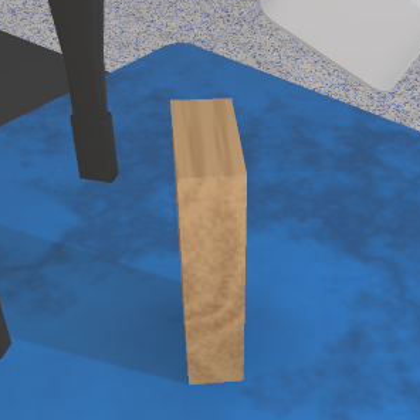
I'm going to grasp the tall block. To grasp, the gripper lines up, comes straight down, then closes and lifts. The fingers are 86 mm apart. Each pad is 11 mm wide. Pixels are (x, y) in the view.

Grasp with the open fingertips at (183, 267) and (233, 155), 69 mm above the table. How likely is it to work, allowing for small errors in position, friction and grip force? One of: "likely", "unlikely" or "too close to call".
unlikely
